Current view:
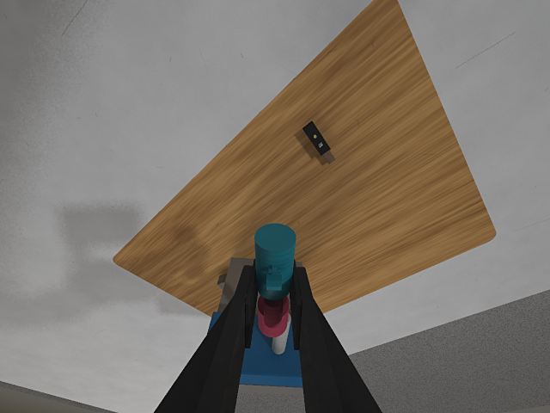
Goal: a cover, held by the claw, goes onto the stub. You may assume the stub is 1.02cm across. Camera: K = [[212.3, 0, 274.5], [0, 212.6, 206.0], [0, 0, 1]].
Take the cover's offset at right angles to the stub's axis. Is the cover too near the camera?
Yes
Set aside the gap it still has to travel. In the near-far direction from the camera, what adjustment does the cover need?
Move it farther from the camera.
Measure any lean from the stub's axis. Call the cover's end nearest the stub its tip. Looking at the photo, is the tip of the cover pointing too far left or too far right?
It's pointing too far right.
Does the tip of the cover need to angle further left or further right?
Further left
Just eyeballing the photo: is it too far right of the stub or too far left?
It's too far left.
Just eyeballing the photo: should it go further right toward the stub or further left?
It should go further right.
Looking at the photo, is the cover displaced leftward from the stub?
Yes
